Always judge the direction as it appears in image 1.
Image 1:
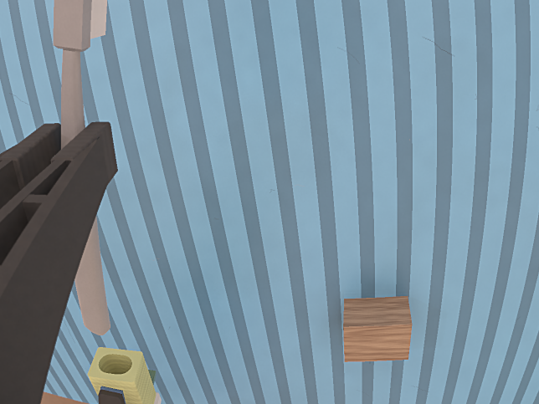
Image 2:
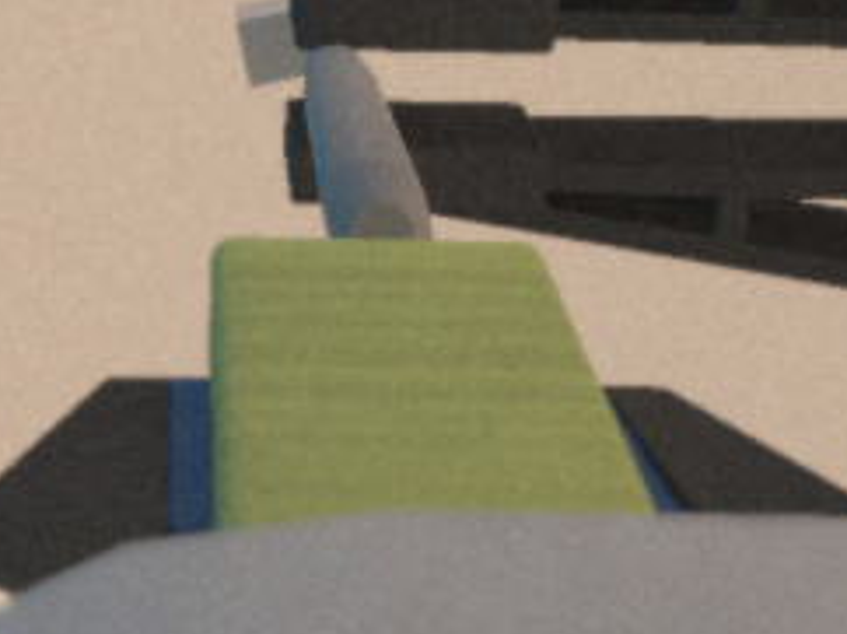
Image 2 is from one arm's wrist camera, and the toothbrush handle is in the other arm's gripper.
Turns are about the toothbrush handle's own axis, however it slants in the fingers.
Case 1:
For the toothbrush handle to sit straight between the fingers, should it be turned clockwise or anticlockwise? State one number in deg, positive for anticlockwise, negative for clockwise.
14
